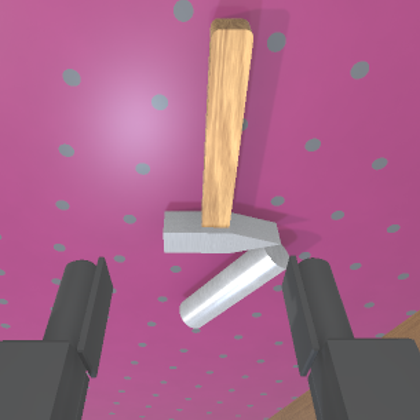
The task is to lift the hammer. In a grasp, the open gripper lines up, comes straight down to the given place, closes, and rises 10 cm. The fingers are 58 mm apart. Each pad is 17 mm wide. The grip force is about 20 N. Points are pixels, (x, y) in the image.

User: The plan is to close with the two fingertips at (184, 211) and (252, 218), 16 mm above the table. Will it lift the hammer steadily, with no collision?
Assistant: Yes
